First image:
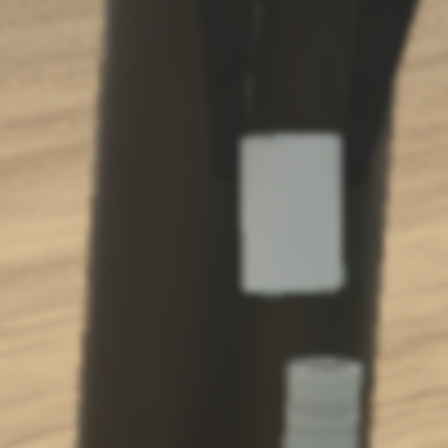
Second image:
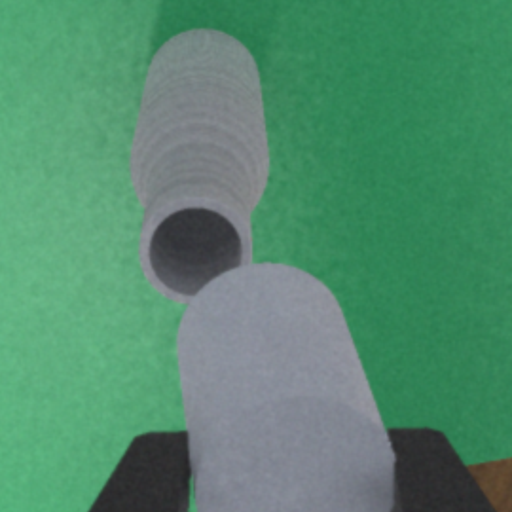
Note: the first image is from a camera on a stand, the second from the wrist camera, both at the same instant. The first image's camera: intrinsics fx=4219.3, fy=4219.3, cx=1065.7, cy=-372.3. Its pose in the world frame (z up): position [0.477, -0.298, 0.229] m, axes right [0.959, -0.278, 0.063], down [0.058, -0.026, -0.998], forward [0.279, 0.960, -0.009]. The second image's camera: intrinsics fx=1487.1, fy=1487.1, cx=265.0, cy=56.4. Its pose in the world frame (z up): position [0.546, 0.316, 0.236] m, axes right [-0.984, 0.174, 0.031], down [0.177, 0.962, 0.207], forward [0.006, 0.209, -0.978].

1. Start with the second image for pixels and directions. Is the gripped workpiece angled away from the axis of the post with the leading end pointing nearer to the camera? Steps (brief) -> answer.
If it were straight, the gripped workpiece would be seen about 23° from end-on
It's seen about 28° from end-on
Its back end leans 28 - 23 = 5° further from the camera, so its leading end points nearer to the camera
=> Yes

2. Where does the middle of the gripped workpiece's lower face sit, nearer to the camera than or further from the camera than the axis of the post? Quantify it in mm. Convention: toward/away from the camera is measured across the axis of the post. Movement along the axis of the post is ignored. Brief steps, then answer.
The second image: leading end at (261, 339), post at (195, 252)
The first image: leading end at (293, 287), post at (325, 365)
Let g be the gap along the axis, d the offset away from the second image's camera, and s the offset to the right in the second image
s ≈ 5.9 mm
In the second image it looks 7.5 mm out along the axis: 0.33 g + 0.94 d - 0.06 s = 7.5
In the first image it looks 11.7 mm out along the axis: 0.98 g + 0.19 d + 0.01 s = 11.7
Solving: g = 11.0 mm, d = 4.5 mm
=> Further, 4.5 mm

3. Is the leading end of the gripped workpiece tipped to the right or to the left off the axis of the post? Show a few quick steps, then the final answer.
Leading end at (261, 339)
20 mm back along its center line: (290, 462)
If it were straight, that would be at (269, 443)
The difference has a component of 21.7 px to the right
At about 13.21 px/mm, that's 21.7 / 13.21 = 1.6 mm
Its back end leans asin(1.6 / 20) = 5° that way, so its leading end points to the left
=> Left
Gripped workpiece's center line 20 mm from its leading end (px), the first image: (290, 159)
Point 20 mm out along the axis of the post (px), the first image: (333, 237)
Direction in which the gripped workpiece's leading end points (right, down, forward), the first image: [0.03, 1.00, -0.06]
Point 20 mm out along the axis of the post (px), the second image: (192, 333)
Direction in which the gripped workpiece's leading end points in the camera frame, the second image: [-0.11, -0.28, 0.95]
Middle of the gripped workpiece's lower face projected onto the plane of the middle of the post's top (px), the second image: (258, 294)
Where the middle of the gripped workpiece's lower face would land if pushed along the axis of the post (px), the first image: (288, 358)

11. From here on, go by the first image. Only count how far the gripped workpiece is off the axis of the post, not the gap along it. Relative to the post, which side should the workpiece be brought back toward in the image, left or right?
Right

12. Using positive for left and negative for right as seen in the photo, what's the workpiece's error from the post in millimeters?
+5.7 mm
